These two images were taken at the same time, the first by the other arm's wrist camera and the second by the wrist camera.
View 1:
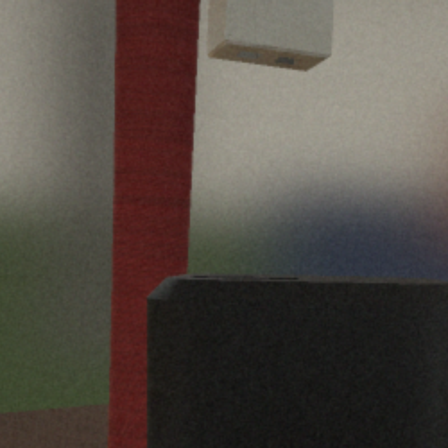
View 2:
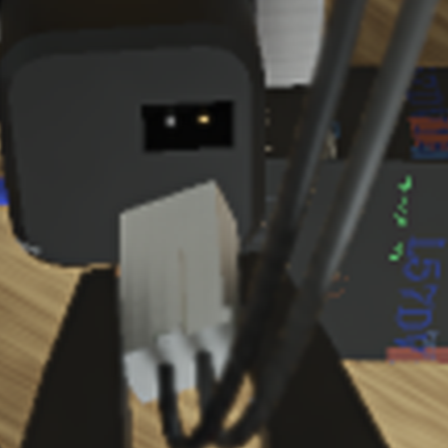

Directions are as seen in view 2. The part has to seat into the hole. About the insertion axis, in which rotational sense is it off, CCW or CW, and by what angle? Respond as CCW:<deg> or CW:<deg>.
CCW:21

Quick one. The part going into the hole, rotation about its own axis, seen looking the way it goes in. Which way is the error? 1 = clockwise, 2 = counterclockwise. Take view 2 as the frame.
2

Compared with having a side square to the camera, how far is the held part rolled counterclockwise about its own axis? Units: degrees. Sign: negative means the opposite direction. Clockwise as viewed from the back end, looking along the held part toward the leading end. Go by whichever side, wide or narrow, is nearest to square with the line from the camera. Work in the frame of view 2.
21

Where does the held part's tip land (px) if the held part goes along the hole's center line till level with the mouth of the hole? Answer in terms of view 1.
(264, 278)

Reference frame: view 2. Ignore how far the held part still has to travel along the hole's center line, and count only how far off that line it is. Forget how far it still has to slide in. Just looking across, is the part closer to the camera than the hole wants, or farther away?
closer

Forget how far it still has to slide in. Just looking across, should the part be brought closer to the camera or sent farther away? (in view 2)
farther away

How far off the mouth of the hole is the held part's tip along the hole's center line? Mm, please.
22.6 mm

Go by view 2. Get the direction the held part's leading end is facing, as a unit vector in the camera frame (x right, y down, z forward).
[-0.02, -0.68, 0.73]

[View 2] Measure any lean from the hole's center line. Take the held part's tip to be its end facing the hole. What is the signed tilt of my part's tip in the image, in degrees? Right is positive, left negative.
2°

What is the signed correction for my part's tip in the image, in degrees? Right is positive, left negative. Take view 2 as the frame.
-2°

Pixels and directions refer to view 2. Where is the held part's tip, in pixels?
(178, 216)

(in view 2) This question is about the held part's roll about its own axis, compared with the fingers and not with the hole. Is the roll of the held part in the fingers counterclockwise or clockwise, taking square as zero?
counterclockwise

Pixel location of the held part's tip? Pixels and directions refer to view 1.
(268, 58)

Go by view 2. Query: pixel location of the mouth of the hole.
(188, 126)

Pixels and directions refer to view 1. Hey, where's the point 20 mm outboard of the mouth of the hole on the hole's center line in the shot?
(247, 86)

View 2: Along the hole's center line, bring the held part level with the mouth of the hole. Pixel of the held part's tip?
(170, 112)

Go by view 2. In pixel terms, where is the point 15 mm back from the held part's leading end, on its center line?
(182, 307)

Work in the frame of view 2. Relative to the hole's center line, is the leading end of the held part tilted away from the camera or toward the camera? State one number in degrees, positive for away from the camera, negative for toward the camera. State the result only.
-5

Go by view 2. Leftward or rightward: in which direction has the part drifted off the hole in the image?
Leftward

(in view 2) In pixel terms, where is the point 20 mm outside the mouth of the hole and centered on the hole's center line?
(197, 218)

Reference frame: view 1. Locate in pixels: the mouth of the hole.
(245, 277)

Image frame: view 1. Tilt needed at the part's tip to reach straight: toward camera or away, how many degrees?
Away, 5°

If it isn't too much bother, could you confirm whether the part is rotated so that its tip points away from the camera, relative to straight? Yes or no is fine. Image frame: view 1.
No
